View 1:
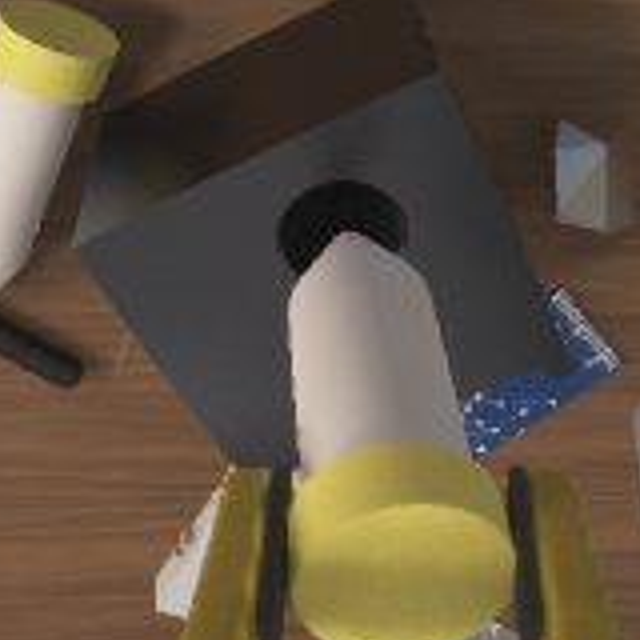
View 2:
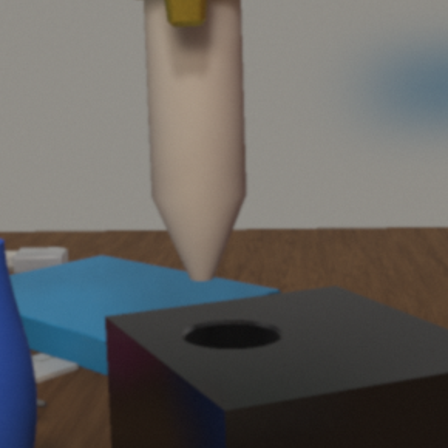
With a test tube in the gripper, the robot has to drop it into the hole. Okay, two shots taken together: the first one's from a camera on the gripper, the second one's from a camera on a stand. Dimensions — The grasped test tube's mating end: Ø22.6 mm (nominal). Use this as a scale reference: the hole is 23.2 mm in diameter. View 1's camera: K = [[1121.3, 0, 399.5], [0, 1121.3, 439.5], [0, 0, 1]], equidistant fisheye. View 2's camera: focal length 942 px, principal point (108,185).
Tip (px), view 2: (201,278)
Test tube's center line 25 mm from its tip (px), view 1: (362,328)
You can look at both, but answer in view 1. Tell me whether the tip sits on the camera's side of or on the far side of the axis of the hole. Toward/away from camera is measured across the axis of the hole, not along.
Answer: Camera's side
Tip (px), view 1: (349,245)
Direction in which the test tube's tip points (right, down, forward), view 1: [-0.12, -0.65, 0.75]
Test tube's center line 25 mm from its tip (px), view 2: (198,175)
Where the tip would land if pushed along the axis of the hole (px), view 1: (342,207)
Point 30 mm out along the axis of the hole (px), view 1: (356,331)
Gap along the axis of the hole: 14 mm
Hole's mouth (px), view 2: (231,333)
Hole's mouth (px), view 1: (342,239)
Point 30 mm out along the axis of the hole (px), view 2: (228,211)
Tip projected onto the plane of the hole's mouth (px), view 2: (203,333)
